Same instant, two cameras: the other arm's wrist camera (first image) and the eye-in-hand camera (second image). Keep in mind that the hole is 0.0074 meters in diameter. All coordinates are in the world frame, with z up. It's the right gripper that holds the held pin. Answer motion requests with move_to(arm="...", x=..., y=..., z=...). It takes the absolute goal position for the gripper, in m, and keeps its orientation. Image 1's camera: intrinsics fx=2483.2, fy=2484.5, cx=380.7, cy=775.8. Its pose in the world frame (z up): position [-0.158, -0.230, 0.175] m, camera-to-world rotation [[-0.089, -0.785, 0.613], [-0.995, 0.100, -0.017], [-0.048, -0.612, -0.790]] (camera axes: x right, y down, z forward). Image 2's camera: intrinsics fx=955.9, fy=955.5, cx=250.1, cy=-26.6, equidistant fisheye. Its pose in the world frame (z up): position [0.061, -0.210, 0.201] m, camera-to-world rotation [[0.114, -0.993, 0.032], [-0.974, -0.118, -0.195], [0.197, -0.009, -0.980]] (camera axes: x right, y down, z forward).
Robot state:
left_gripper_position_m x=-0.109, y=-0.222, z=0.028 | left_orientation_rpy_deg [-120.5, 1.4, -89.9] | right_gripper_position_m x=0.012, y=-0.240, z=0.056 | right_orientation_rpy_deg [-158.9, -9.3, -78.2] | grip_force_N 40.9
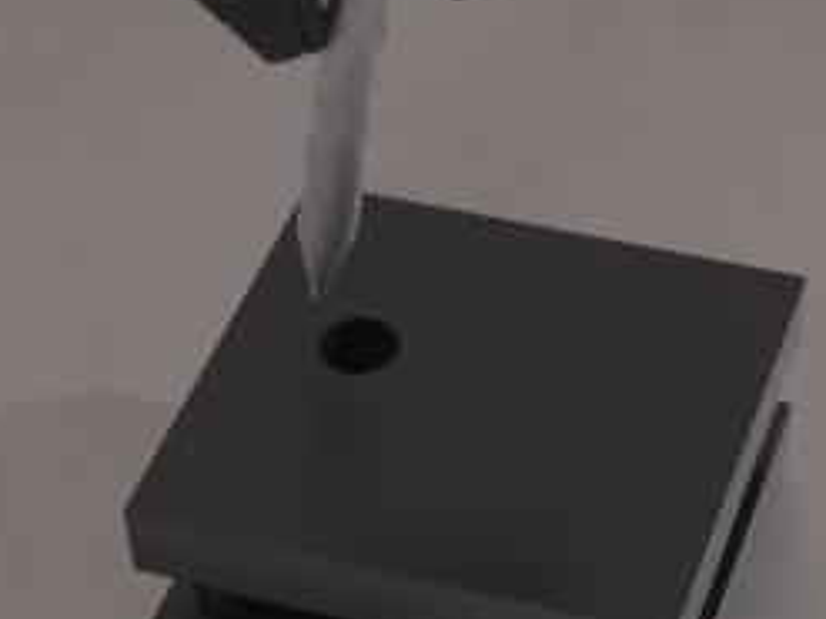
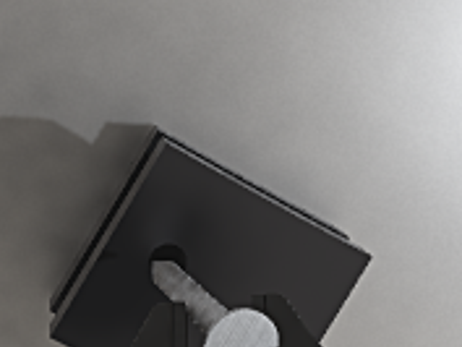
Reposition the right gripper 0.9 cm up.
move_to(arm="right", x=0.012, y=-0.240, z=0.065)
